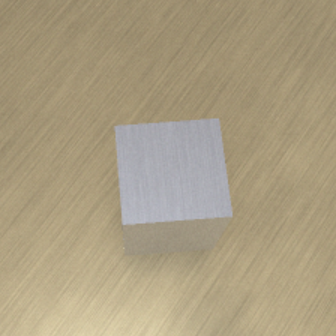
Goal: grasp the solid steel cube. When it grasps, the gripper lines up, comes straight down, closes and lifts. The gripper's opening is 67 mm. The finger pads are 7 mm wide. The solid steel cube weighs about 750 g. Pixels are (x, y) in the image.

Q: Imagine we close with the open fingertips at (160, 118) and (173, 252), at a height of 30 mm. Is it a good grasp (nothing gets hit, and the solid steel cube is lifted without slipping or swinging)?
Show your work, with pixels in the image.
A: Way in: clear.
The fingers overlap it by 16 mm from their tips.
Width at the pads: 45 mm
Once gripped, the pads press on it head-on.
Weight: about 750 g
Center of mass: (167, 192), 1 mm horizontally from the middle of where it's gripped
The pads can hold that.
Answer: Yes.
